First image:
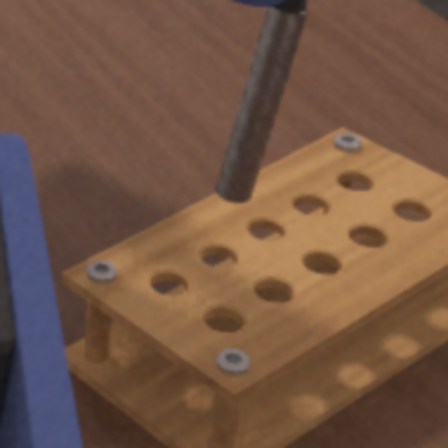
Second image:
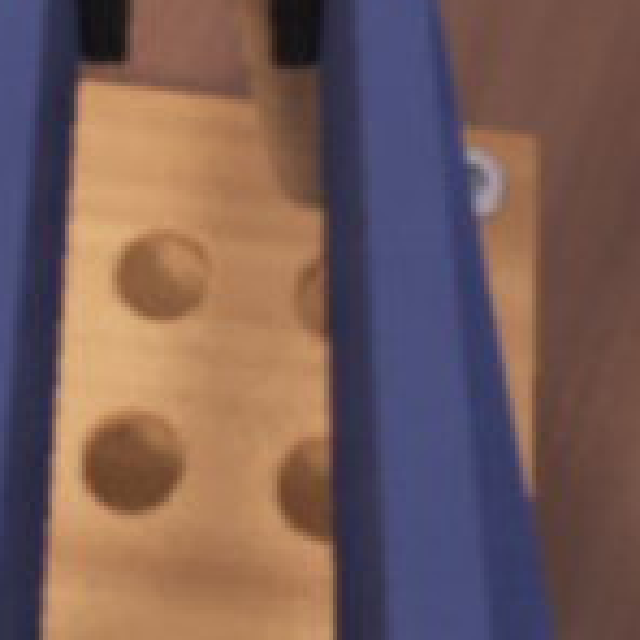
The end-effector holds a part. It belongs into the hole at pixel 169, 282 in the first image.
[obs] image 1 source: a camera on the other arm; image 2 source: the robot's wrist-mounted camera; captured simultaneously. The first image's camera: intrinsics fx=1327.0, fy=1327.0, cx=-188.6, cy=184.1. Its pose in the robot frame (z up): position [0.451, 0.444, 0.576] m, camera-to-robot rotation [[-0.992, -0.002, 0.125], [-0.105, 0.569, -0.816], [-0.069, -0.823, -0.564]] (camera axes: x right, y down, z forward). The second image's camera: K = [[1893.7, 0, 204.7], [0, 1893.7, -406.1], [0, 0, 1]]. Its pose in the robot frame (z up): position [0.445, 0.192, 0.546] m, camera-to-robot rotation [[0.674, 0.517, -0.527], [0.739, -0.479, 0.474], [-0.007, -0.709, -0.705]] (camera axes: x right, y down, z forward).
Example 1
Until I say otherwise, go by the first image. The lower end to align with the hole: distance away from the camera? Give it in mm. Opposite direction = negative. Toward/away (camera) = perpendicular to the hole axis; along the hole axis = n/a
+4.8
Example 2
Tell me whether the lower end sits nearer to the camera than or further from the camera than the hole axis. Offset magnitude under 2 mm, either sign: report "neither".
Nearer
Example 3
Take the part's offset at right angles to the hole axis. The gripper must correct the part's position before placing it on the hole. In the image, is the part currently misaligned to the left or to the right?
To the right
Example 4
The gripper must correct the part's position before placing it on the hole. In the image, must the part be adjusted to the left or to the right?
To the left
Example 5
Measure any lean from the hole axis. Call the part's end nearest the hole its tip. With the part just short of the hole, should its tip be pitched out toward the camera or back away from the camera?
Back away from the camera
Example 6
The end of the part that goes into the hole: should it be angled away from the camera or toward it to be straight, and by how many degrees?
Away from the camera, 5°
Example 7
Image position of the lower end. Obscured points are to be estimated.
(232, 196)
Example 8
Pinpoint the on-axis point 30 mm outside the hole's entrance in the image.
(182, 156)
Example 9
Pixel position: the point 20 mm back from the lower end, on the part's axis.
(260, 100)
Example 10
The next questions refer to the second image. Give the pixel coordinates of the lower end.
(323, 169)
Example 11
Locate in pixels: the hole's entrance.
(328, 485)
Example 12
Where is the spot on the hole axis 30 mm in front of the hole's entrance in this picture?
(347, 297)
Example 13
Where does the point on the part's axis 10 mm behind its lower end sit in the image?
(304, 81)
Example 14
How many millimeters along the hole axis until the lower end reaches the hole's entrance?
25.6 mm
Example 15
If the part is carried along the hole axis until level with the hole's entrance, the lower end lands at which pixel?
(310, 338)
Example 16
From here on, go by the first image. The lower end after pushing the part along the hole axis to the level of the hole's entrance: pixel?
(217, 304)
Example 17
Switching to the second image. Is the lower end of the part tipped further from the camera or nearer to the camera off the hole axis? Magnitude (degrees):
3° nearer
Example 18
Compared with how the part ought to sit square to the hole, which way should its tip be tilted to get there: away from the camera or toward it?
Away from the camera
